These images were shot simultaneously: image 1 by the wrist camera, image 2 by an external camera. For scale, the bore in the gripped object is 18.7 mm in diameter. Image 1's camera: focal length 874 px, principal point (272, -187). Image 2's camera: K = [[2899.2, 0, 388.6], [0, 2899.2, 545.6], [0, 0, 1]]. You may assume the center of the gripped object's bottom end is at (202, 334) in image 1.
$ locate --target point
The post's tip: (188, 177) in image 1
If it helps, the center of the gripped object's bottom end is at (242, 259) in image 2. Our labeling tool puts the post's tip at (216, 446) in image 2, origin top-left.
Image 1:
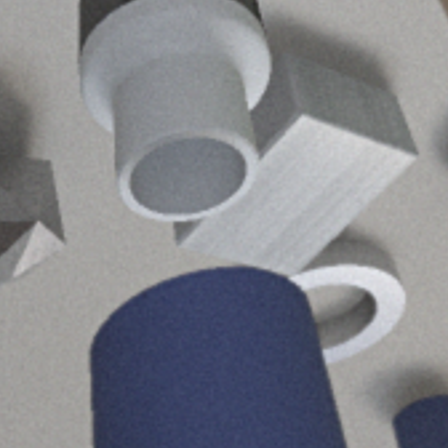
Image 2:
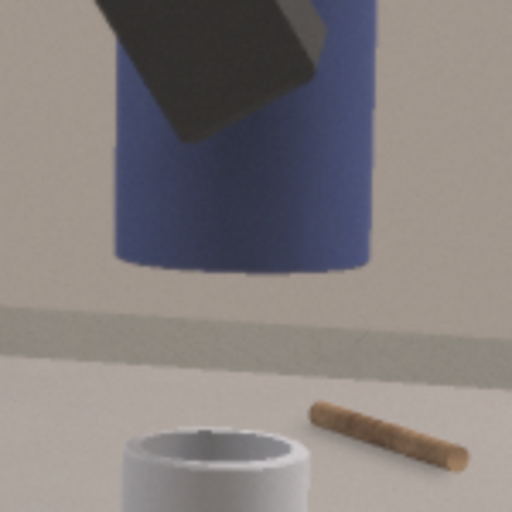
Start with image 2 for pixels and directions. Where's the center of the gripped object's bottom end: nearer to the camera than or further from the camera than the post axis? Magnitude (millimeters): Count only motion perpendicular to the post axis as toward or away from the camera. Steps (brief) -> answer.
Image 2: leading end at (242, 259), post at (216, 446)
Image 1: leading end at (202, 334), post at (188, 177)
Let g be the gap along the axis, d the offset away from image 2's camera, and s the offset to the right in image 2
s ≈ 1.9 mm
In image 2 it looks 16.9 mm out along the axis: 0.98 g + 0.21 d = 16.9
In image 1 it looks -0.5 mm across the axis (right is positive): 1.0 d + 0.03 s = -0.5
Solving: g = 17.4 mm, d = -0.6 mm
Final answer: nearer, 0.6 mm
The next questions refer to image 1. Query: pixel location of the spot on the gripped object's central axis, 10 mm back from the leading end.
(218, 440)
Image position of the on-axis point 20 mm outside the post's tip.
(209, 349)
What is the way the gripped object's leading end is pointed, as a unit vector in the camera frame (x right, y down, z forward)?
[-0.21, -0.50, 0.84]
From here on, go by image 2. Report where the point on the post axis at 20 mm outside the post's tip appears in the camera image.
(221, 229)
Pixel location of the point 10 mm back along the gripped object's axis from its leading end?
(244, 148)
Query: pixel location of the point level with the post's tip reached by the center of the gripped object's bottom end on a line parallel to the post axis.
(237, 448)
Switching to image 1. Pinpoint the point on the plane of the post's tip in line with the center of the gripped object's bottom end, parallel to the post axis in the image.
(186, 188)
